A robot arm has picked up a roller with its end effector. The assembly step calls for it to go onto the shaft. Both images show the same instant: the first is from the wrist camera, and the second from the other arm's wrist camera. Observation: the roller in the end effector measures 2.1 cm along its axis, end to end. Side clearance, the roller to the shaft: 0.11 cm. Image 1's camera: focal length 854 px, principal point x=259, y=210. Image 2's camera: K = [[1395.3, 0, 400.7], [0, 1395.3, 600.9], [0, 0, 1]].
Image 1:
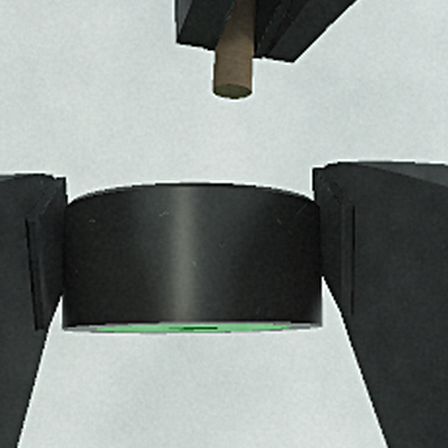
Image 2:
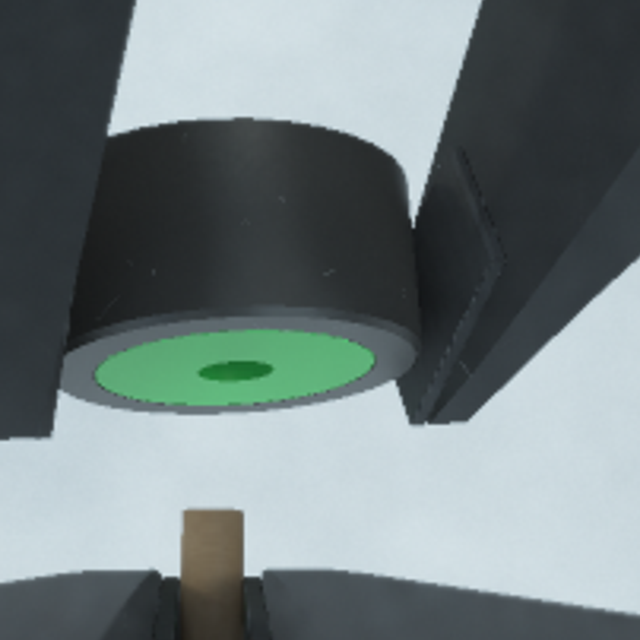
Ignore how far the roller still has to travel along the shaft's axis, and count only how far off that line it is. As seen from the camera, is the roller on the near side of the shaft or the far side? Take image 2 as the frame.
far
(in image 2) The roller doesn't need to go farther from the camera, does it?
No, it doesn't.
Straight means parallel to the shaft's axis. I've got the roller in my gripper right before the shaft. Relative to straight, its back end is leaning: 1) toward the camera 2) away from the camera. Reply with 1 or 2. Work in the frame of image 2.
2
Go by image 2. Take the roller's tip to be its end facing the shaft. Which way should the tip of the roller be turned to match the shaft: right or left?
Left
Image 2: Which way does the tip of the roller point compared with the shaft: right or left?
Right
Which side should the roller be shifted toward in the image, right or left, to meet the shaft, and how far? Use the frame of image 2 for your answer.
Left, 2.6 mm
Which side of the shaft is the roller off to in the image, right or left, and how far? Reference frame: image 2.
Right, 2.6 mm
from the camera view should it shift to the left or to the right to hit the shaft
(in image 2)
to the left
